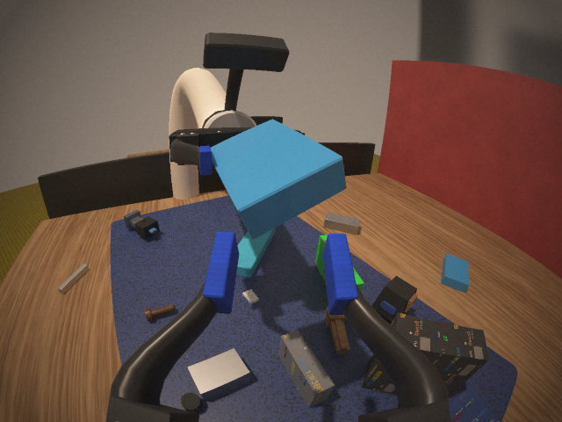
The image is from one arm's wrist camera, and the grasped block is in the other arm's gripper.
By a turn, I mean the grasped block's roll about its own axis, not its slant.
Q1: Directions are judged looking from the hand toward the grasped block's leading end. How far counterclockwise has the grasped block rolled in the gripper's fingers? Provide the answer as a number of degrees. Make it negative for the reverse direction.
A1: -23
